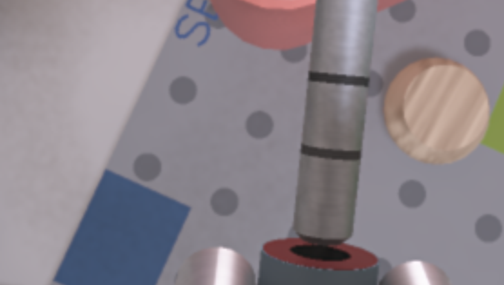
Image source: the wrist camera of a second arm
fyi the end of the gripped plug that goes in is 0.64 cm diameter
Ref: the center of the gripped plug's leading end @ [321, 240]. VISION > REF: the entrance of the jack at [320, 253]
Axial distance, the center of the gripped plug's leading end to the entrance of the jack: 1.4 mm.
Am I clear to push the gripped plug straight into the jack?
Yes. It's lined up and straight, so guide it straight in.
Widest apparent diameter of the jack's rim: 62 px
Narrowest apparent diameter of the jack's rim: 16 px
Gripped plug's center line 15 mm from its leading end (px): [336, 98]
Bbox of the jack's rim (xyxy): [289, 244, 351, 261]
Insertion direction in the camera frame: [-0.10, 0.99, 0.07]
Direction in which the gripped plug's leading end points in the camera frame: [-0.10, 0.99, 0.07]
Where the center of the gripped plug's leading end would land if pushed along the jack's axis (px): [320, 253]
